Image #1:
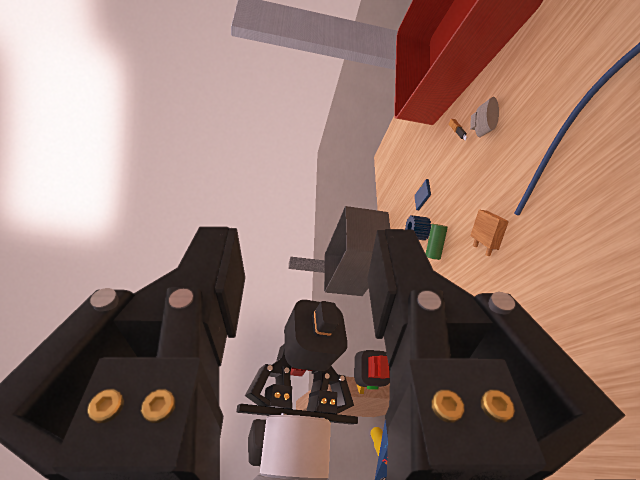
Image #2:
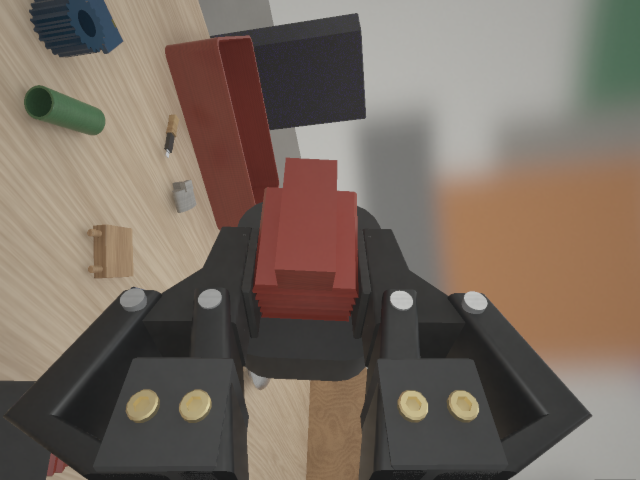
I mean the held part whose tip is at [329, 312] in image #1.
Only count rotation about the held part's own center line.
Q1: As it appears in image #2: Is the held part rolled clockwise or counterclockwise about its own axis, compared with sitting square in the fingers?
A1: clockwise
